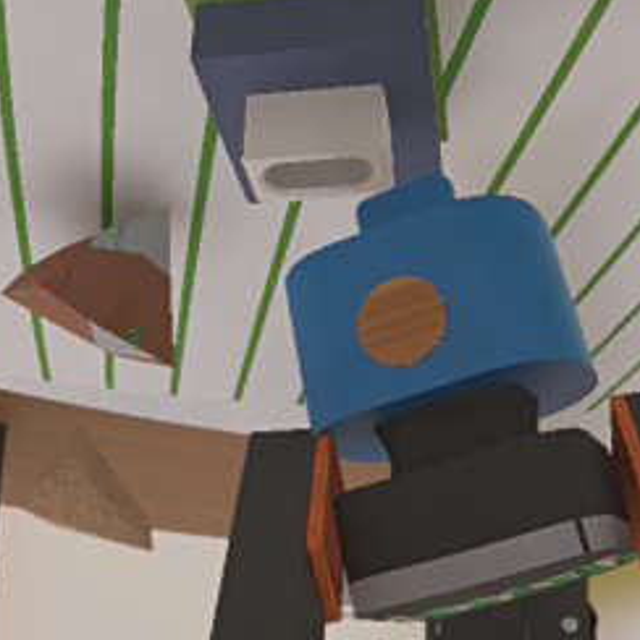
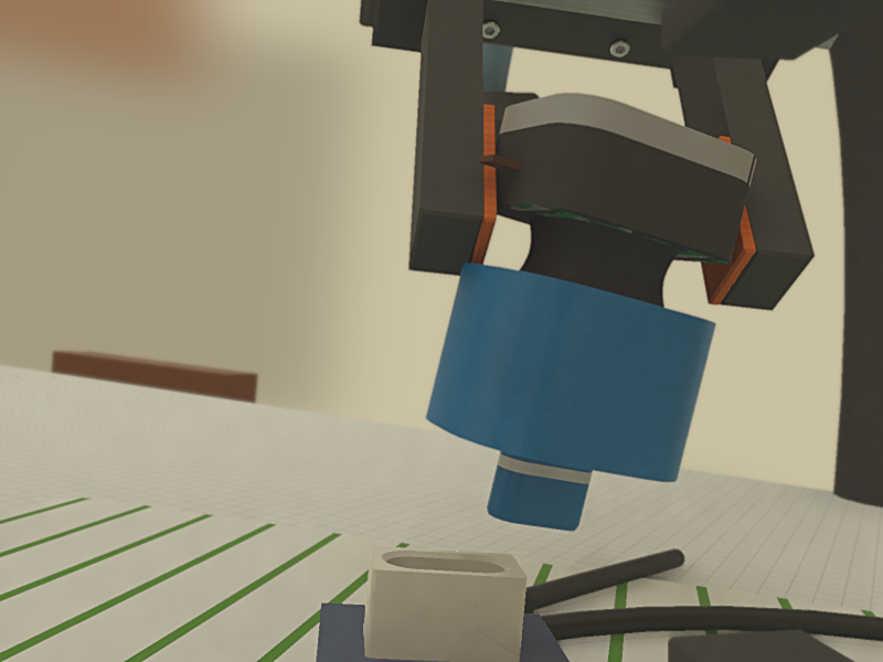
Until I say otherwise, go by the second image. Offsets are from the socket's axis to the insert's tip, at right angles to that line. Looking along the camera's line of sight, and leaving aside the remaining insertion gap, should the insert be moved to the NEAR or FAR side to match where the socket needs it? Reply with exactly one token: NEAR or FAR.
NEAR

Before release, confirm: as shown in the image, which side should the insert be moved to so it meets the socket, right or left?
Left

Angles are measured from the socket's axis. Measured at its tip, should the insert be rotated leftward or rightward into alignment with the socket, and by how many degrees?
Rightward, 9°

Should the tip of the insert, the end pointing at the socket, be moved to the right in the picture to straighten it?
Yes
